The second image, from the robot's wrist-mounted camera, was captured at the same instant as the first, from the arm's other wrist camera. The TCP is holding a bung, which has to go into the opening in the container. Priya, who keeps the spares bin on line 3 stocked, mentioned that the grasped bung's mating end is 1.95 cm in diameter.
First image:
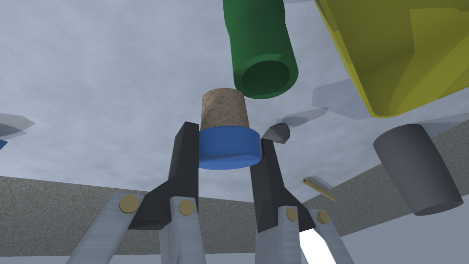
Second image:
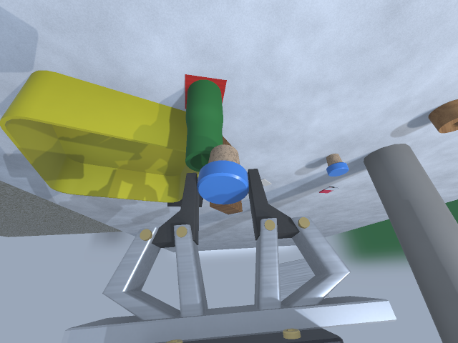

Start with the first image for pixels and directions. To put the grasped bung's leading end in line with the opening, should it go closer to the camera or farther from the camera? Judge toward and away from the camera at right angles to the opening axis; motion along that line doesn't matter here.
closer
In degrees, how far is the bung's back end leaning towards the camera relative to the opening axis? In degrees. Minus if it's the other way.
-11
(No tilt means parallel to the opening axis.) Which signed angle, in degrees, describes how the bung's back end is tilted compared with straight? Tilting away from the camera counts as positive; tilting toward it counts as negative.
+11°
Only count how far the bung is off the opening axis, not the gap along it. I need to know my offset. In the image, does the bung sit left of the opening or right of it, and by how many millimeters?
Left of it, 18.5 mm
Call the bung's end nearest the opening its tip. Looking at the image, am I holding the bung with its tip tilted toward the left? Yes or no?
No
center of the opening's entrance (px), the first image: (266, 78)
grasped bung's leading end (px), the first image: (223, 98)
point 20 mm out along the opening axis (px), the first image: (273, 118)
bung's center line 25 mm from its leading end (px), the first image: (226, 156)
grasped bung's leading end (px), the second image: (224, 155)
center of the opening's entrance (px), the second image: (205, 162)
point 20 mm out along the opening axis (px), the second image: (205, 188)
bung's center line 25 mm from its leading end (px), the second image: (223, 187)
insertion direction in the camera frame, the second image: [-0.07, -0.85, 0.52]
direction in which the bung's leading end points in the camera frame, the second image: [0.01, -0.74, 0.67]
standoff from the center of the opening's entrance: 4.7 mm
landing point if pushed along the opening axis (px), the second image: (224, 149)
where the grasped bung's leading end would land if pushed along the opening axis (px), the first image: (222, 89)
